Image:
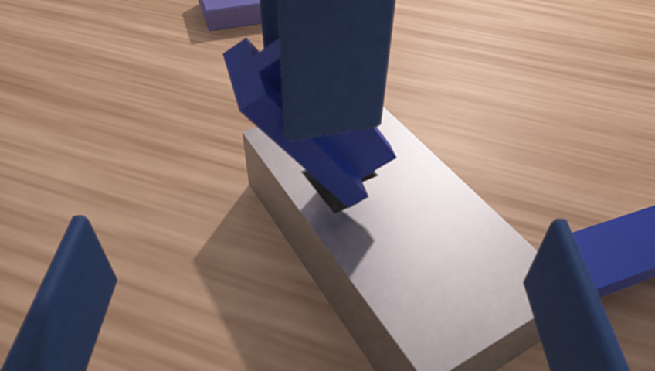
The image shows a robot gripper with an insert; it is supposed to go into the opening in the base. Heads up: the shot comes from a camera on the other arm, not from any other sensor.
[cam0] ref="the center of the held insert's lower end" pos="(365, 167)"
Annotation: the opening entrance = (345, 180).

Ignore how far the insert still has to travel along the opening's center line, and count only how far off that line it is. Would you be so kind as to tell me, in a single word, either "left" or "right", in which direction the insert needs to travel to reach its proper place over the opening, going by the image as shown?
left
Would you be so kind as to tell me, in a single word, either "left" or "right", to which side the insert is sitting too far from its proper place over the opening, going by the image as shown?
right
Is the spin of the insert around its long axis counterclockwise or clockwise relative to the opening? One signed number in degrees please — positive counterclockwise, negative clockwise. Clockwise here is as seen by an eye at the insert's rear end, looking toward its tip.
-15
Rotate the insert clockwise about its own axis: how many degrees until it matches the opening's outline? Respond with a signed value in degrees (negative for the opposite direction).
-15
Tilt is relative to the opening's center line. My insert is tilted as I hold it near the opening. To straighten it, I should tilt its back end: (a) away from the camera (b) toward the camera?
a
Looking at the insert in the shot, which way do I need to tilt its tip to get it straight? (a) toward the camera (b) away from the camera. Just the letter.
a
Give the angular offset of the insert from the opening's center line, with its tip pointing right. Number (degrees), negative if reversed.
26
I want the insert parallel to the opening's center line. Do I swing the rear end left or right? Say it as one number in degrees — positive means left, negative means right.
-26
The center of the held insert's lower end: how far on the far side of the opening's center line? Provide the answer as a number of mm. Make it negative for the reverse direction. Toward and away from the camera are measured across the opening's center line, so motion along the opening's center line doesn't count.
-2.5
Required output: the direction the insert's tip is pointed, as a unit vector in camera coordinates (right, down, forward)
[0.45, 0.40, 0.80]
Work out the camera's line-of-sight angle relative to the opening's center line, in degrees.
45°
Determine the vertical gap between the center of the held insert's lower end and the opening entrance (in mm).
7.9 mm
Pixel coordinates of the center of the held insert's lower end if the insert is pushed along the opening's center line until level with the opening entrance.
(363, 188)
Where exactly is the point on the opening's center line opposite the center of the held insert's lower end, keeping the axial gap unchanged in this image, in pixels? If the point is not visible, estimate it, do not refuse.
(346, 159)
